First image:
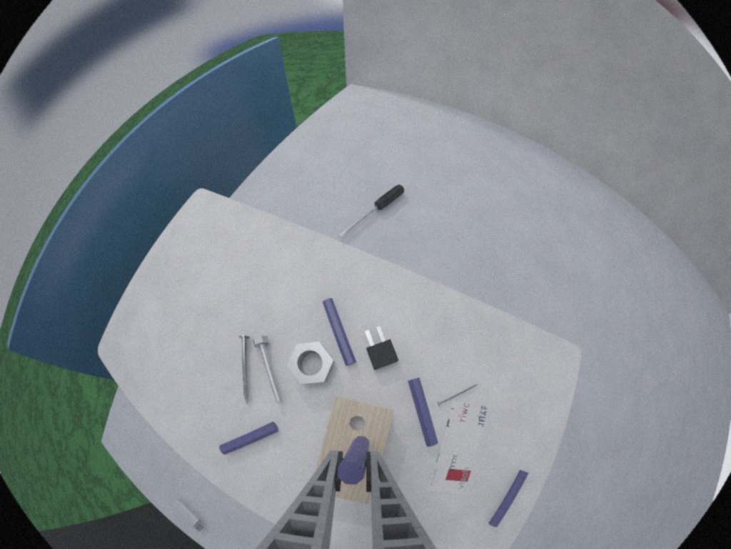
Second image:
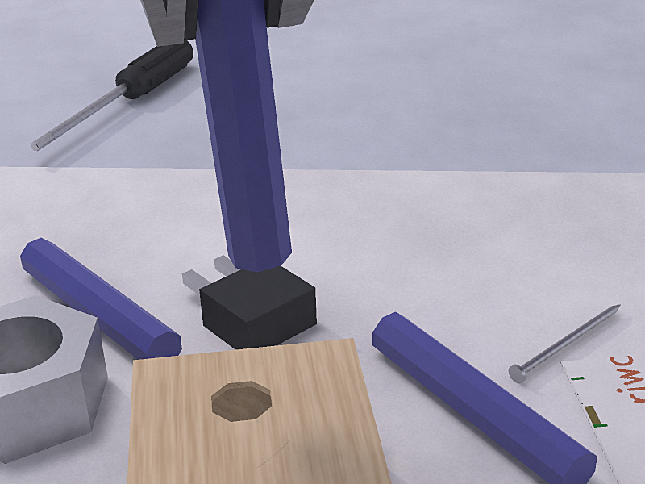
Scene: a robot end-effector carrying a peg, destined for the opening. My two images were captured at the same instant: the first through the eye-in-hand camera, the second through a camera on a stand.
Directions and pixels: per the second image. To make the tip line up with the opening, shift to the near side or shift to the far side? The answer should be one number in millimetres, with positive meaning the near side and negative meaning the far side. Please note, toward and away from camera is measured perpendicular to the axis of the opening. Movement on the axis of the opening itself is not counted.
-8
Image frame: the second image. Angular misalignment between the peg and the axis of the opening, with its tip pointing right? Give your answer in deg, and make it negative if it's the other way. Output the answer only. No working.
3
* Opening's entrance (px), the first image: (357, 423)
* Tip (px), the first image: (361, 443)
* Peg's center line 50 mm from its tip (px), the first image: (354, 462)
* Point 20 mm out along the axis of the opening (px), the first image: (356, 426)
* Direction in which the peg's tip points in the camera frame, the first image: [0.05, 0.43, 0.90]
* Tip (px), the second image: (260, 254)
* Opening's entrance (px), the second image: (241, 400)
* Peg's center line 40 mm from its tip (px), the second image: (234, 59)
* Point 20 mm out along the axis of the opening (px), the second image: (234, 327)
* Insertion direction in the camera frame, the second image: [0.03, 0.85, 0.52]
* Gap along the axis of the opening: 43 mm
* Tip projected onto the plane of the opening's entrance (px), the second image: (271, 422)
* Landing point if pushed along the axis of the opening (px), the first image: (361, 433)
